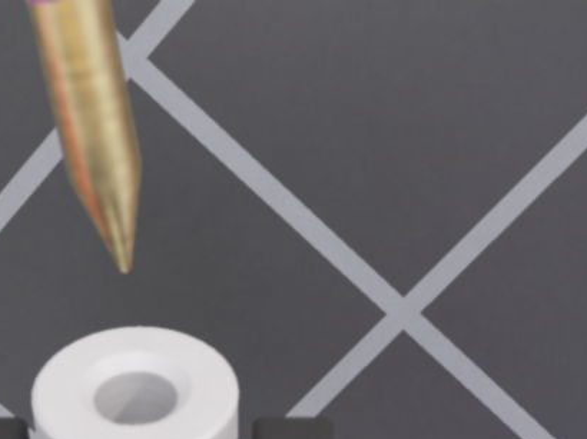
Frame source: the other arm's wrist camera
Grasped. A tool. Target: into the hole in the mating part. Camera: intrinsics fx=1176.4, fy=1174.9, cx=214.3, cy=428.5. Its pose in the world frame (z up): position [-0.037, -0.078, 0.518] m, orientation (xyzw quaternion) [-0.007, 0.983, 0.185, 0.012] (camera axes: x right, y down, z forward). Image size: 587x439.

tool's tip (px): (125,270)
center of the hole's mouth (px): (135,387)
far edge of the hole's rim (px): (133,360)
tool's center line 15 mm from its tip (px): (86,85)
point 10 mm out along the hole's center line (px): (129,290)
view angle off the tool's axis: 63.1°
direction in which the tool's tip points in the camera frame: [0.14, 0.80, 0.58]
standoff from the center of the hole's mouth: 11 mm
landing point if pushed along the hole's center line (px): (132,373)
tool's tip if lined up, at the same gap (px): (128,283)
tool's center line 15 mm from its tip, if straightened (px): (115,93)
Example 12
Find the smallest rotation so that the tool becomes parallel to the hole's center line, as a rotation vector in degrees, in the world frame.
[-7, -3, -8]
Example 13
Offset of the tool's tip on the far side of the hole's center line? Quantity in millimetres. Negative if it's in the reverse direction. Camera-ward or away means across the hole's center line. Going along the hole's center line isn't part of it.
2
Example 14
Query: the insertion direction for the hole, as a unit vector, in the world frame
[0.00, 0.93, -0.36]
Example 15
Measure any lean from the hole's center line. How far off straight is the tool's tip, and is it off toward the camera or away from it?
7.6°, toward the camera
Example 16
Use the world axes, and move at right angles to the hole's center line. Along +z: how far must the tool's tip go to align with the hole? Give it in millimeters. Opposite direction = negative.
2
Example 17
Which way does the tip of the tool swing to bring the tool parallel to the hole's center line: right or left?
left
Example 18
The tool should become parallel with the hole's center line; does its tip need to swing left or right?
left
